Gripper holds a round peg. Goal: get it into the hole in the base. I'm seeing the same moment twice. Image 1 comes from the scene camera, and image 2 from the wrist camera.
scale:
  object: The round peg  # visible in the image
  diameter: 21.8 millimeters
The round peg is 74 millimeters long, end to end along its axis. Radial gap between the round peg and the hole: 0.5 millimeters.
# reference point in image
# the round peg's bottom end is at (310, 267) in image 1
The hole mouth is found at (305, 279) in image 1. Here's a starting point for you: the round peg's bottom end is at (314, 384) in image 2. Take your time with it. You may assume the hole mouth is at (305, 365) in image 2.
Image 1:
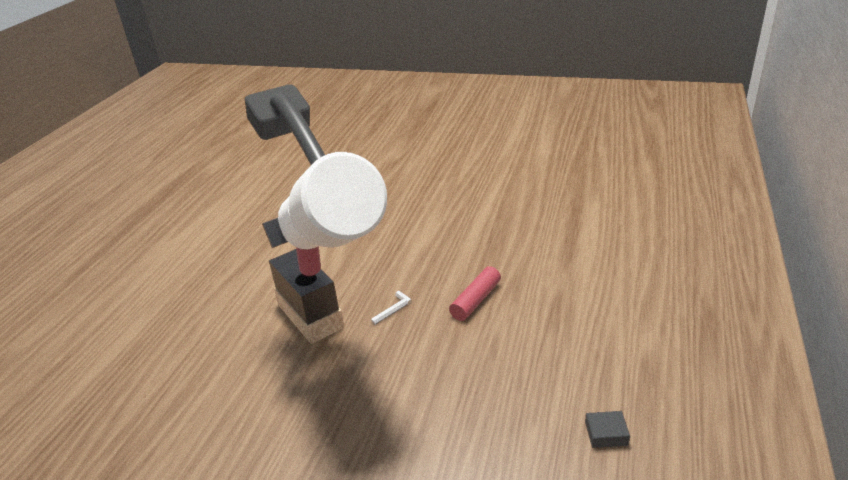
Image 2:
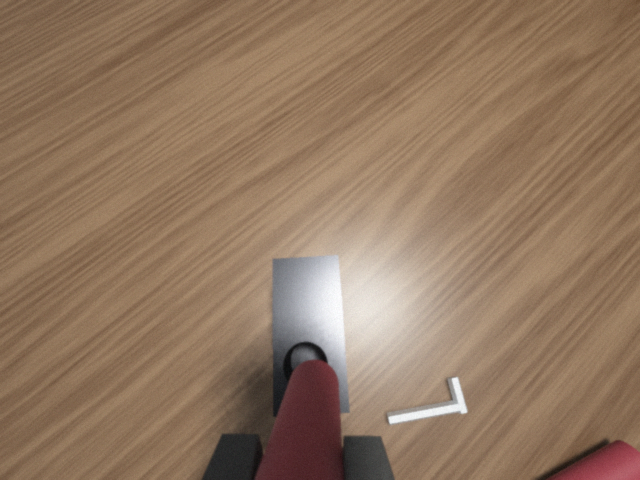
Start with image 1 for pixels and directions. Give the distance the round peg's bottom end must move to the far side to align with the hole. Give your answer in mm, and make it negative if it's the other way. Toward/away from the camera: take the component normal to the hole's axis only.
4.8
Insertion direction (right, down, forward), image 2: [0.02, 0.31, 0.95]
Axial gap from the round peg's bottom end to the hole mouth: 17.1 mm

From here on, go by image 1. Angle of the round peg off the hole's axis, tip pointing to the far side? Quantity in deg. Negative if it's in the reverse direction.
14

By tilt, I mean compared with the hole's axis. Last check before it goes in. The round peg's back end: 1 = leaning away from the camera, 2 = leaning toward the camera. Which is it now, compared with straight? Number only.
2
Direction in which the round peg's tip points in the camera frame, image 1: [-0.04, 0.67, 0.74]

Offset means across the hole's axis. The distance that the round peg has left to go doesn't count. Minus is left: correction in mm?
-6.7 mm

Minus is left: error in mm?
6.7 mm
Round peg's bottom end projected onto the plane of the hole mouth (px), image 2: (315, 379)
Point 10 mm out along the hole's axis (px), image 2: (304, 367)
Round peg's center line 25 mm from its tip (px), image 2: (310, 413)
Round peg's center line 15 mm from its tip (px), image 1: (308, 257)
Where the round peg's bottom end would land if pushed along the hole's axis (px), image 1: (313, 280)

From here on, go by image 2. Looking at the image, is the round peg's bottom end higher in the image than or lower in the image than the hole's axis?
Lower

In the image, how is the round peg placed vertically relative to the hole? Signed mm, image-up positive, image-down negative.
-6.5 mm
